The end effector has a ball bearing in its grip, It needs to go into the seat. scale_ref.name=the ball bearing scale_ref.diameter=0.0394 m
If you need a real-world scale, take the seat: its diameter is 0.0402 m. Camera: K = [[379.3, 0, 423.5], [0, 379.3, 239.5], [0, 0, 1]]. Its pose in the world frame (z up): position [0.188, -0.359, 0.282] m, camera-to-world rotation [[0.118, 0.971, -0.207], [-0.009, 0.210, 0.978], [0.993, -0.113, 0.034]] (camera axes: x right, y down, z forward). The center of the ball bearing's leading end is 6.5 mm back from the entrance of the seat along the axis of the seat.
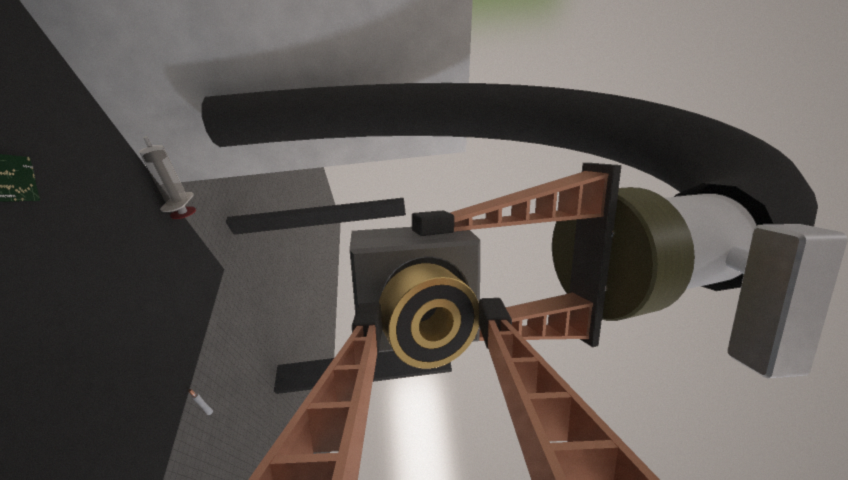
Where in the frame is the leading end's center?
(421, 306)
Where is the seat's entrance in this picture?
(426, 299)
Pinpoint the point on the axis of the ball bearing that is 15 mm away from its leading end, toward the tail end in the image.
(433, 320)
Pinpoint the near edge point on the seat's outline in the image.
(412, 260)
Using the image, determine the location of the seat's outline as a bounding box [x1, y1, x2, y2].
[382, 258, 468, 338]
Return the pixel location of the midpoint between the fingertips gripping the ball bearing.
(430, 314)
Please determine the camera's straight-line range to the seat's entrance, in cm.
17.6 cm
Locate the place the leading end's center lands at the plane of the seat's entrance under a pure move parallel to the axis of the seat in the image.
(419, 299)
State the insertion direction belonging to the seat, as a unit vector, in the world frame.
[-0.47, 0.88, -0.09]
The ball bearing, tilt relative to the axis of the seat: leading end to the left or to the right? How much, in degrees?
left, 11°
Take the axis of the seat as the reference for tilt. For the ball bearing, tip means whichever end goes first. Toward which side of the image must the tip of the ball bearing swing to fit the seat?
Right
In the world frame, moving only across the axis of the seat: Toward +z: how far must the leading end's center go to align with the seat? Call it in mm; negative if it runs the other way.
3.2
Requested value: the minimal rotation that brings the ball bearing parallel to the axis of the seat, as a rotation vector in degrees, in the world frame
[10, 5, 0]
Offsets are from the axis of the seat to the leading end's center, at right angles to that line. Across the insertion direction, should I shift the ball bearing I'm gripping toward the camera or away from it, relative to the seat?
I should shift it away from the camera.
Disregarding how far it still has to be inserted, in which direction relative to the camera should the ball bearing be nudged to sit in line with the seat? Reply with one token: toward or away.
away
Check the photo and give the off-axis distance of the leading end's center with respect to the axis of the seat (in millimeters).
3.2 mm
